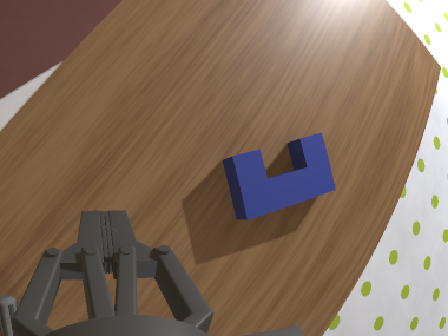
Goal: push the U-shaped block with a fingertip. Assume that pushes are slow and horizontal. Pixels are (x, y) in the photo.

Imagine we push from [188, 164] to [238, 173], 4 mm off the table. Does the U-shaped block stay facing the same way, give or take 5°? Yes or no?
Yes
